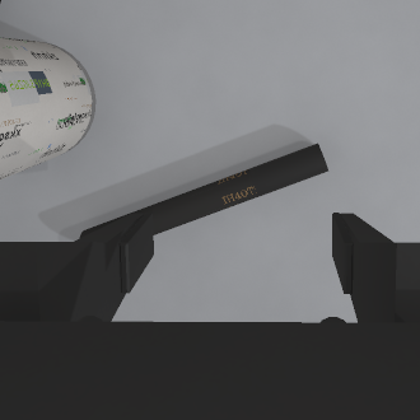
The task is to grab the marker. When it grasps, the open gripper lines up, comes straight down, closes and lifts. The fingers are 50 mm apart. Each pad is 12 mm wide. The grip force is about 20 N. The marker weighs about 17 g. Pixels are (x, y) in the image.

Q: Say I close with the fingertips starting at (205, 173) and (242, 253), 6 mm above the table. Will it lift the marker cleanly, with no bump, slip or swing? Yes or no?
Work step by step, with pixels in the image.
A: Way in: clear.
The fingers overlap it by 10 mm from their tips.
Width at the pads: 16 mm
Once gripped, the pads press on it head-on.
Weight: about 17 g
Center of mass: (204, 200), 6 mm horizontally from the middle of where it's gripped
The pads can hold that.
Answer: Yes
